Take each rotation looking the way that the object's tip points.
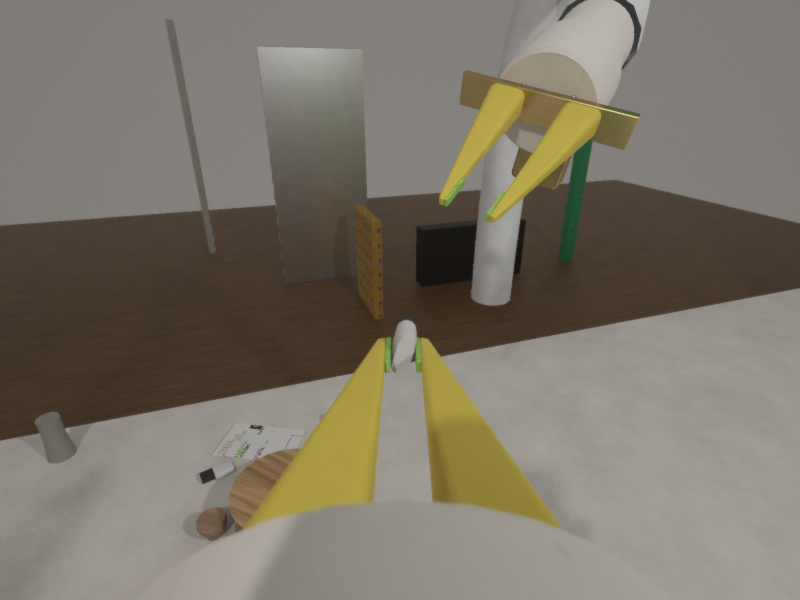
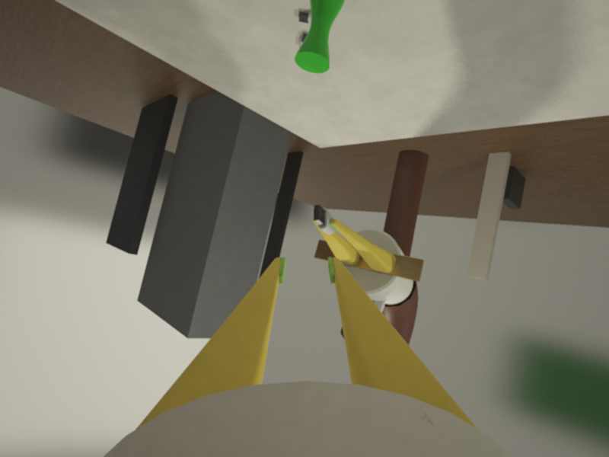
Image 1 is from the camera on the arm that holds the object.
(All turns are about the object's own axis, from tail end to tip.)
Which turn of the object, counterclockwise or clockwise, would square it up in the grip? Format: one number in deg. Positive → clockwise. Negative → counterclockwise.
-16
